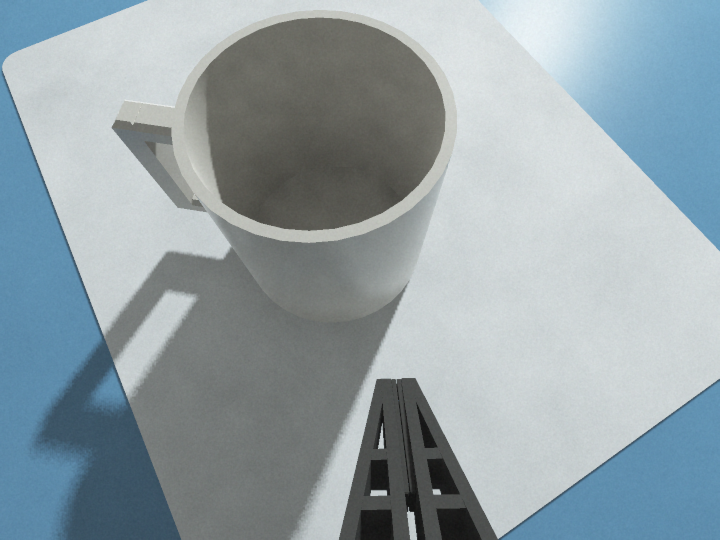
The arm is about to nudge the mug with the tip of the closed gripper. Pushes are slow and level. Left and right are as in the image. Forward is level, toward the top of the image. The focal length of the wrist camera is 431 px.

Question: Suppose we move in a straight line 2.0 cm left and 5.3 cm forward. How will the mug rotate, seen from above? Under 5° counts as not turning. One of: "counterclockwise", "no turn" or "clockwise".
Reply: no turn
